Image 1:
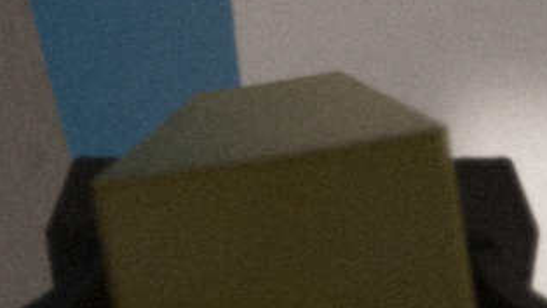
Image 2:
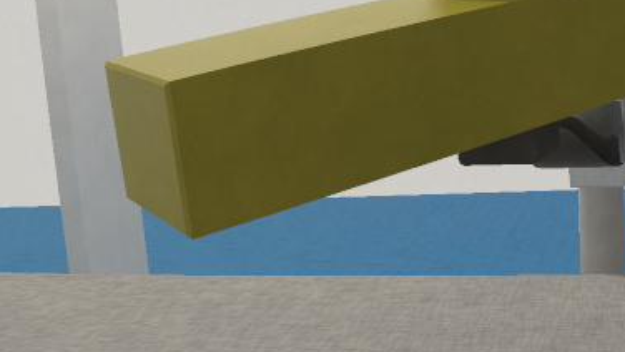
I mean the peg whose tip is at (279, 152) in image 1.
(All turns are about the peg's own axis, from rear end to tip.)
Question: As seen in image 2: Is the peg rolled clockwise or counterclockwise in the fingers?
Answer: Clockwise
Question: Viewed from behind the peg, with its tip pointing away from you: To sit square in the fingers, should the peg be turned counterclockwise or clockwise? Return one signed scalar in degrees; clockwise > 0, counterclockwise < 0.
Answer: 9
